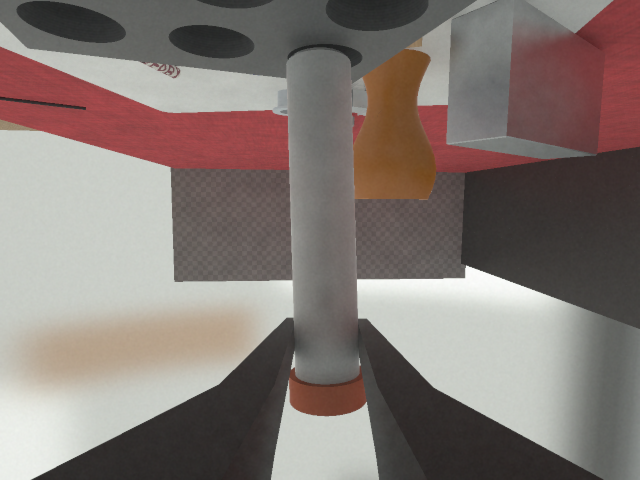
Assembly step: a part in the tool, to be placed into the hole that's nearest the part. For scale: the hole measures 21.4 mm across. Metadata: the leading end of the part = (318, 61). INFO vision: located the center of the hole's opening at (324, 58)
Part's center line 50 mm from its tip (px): (323, 243)
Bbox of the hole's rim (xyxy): [287, 43, 362, 71]
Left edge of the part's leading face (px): (289, 62)
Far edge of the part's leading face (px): (318, 73)
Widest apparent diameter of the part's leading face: 58 px
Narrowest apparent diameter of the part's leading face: 26 px
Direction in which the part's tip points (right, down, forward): [-0.03, -1.00, -0.01]
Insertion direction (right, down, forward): [0.01, -0.99, -0.10]
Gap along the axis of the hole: 2.4 mm
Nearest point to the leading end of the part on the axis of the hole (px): (324, 67)
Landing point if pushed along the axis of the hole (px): (318, 52)
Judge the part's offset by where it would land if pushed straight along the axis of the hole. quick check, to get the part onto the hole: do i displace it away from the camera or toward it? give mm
away from the camera, 4.7 mm
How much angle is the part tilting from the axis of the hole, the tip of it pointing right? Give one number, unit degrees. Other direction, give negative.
-2
